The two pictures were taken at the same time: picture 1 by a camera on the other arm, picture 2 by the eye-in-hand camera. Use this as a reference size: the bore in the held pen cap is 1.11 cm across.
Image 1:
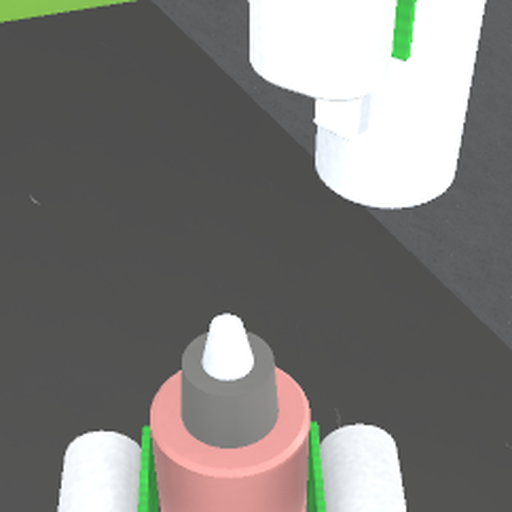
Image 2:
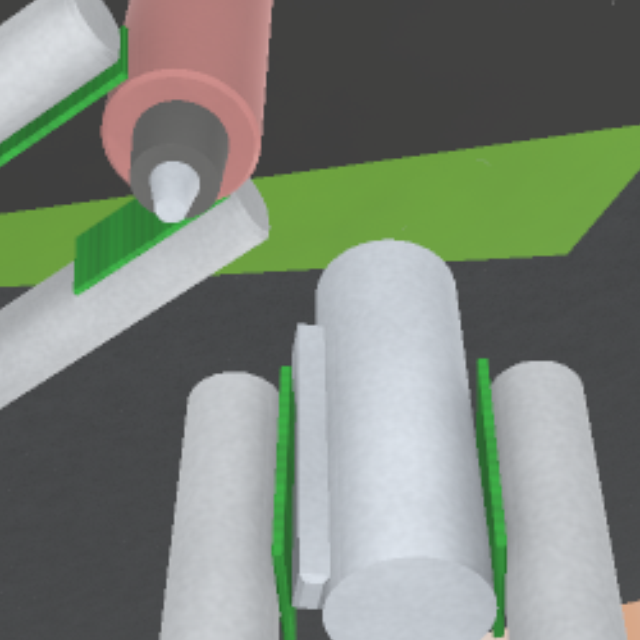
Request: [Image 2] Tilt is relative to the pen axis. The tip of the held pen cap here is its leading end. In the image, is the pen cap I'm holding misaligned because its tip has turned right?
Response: No

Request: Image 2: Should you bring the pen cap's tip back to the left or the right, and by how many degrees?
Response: The right, 1.7°

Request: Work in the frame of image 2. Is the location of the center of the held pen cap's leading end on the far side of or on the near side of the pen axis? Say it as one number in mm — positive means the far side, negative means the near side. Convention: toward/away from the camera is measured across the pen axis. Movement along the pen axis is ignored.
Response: 3.5

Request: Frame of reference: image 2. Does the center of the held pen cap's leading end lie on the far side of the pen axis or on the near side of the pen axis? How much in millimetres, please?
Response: Far side, 3.5 mm
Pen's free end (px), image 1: (226, 325)
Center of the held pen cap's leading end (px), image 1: (384, 165)
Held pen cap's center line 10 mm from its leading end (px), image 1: (395, 75)
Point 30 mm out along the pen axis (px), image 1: (215, 41)
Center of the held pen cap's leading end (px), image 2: (386, 294)
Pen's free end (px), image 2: (170, 210)
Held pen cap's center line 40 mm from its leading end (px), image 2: (409, 609)
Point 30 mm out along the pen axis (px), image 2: (139, 415)
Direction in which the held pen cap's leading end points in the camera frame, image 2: [-0.06, -0.70, 0.71]
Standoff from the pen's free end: 6.7 mm
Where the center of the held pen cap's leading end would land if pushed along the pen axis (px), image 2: (385, 253)
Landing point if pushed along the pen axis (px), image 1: (379, 219)

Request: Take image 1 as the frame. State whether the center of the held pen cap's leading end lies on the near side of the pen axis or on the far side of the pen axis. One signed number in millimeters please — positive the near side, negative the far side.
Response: -16.4

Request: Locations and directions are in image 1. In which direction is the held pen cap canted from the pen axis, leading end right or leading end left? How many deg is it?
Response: Left, 1.3°

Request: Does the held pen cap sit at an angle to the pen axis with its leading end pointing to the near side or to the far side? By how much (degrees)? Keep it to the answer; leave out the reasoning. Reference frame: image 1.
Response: Near side, 1.2°
